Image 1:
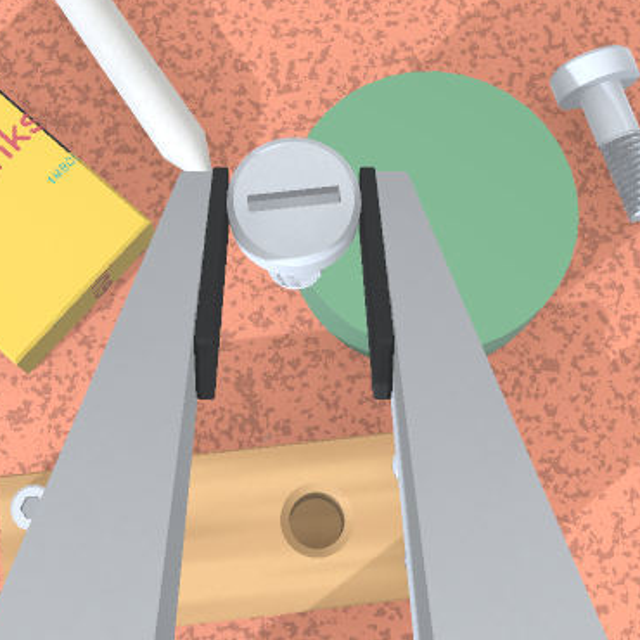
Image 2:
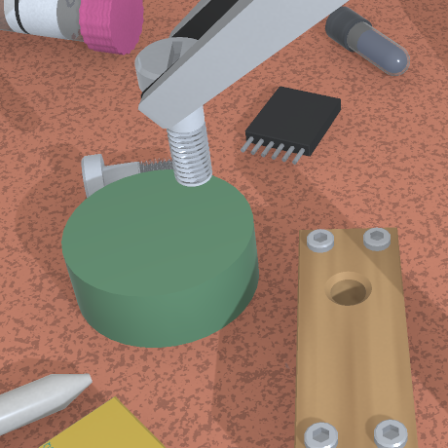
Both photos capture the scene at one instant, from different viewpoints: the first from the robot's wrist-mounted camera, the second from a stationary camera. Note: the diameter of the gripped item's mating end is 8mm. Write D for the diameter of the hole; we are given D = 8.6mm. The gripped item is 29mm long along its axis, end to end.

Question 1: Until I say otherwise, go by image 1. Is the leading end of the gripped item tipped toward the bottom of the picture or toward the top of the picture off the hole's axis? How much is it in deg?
0°

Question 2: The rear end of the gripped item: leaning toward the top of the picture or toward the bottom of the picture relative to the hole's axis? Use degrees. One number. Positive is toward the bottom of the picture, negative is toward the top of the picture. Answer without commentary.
0

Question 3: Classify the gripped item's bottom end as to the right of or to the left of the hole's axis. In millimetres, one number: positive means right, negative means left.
-3.3

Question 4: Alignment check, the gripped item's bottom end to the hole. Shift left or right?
right

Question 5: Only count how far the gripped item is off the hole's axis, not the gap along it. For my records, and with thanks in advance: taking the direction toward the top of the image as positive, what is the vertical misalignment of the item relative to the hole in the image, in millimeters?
+31.9 mm

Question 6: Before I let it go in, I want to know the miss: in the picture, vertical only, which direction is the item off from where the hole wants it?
Up

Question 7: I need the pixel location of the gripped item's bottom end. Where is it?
(295, 261)

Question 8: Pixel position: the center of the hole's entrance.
(317, 519)

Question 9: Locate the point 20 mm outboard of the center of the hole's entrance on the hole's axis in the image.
(319, 512)

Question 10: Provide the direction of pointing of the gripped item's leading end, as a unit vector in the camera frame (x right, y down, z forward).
[0.00, 0.28, 0.96]

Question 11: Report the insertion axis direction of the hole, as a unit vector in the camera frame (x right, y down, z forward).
[0.00, 0.28, 0.96]

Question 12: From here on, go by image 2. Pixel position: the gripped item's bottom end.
(193, 175)

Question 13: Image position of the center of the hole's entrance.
(348, 288)

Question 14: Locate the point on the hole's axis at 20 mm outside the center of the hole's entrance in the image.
(346, 226)

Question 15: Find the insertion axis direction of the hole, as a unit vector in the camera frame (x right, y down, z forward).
[-0.02, 0.75, 0.66]

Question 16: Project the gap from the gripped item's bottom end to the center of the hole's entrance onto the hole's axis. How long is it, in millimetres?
35.4 mm

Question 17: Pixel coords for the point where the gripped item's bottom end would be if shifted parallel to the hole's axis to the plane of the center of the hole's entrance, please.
(212, 291)

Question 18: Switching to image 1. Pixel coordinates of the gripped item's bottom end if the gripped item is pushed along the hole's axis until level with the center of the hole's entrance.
(295, 315)
